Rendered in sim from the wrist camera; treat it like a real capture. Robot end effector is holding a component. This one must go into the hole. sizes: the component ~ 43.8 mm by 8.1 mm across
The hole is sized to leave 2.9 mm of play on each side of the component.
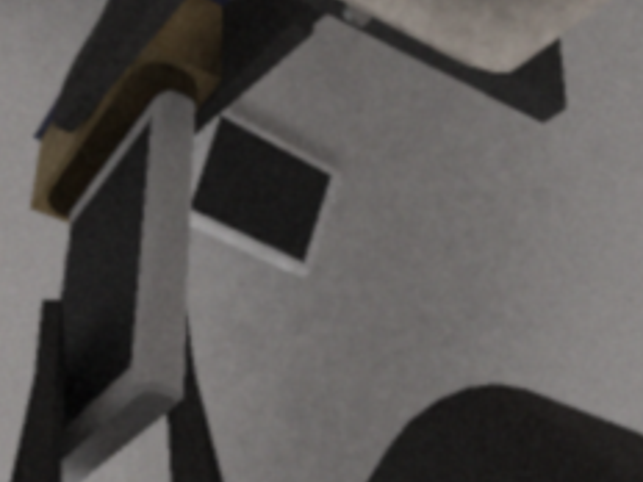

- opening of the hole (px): (116, 150)
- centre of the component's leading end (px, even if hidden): (128, 163)
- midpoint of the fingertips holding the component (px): (113, 316)
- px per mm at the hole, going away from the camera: 3.5
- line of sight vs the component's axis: 46°
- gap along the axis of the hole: 3.4 mm
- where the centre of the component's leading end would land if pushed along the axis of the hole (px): (129, 151)
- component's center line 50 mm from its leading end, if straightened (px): (109, 371)

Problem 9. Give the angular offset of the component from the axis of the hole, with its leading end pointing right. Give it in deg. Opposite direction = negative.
0

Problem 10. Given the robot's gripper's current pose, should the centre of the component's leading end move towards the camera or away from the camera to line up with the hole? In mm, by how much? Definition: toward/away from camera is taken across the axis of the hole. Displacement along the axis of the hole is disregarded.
towards, 0.1 mm

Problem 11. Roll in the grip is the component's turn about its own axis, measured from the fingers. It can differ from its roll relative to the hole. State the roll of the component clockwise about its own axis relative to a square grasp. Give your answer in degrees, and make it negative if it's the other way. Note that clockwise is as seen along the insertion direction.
28
